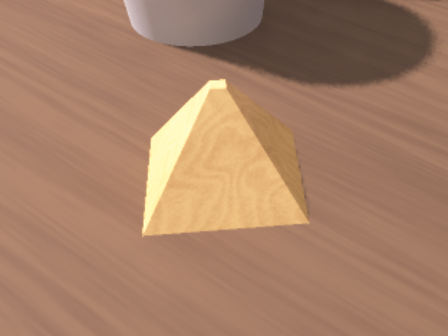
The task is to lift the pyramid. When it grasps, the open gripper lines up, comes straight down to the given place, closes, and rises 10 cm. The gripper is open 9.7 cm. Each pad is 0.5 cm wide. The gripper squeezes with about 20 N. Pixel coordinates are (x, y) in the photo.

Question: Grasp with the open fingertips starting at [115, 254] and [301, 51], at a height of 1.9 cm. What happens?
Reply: It slips out of the fingers as they lift.
